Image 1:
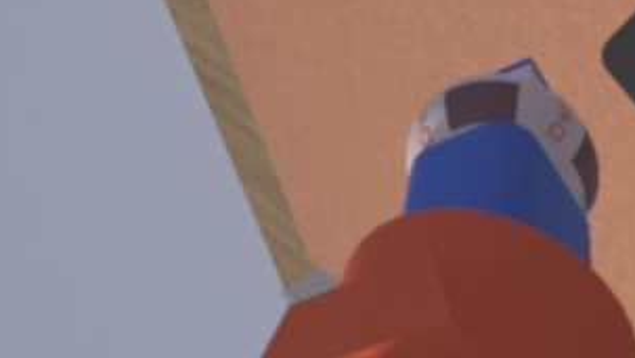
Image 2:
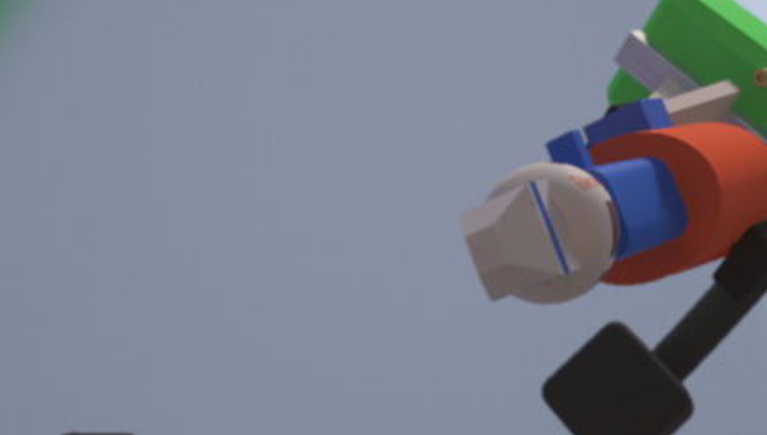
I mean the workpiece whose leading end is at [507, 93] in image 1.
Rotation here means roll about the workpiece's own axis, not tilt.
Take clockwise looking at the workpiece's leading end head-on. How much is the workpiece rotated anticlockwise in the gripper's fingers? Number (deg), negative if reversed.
-29
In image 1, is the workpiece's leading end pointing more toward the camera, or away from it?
Away
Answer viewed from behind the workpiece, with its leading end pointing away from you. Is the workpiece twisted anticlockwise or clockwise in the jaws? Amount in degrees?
Anticlockwise, 29 deg
